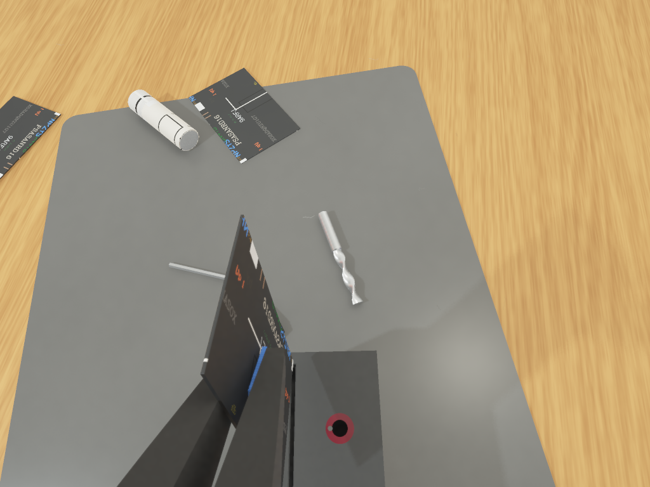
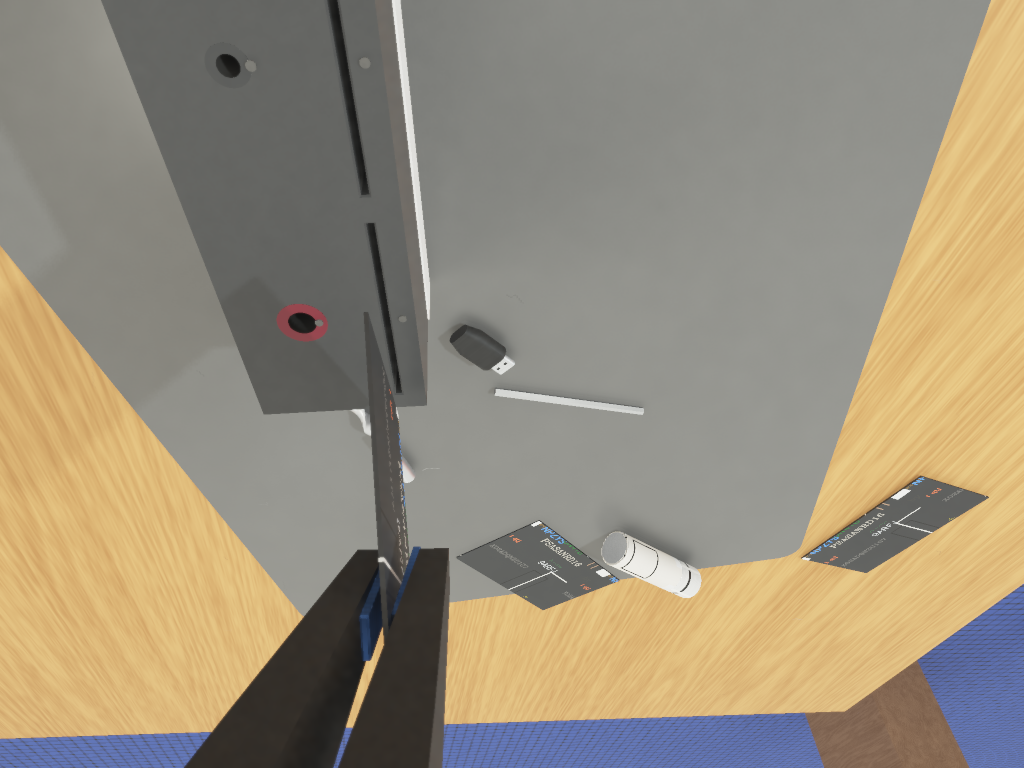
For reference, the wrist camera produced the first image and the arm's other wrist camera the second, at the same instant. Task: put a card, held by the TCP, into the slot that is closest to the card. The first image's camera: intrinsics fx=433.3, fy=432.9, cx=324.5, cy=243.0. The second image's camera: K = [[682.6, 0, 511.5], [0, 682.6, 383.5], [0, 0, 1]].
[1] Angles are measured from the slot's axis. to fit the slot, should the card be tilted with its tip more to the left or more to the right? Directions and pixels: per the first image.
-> left

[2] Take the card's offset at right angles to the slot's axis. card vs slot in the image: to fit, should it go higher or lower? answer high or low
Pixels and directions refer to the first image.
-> low

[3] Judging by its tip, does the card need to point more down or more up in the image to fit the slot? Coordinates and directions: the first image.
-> up
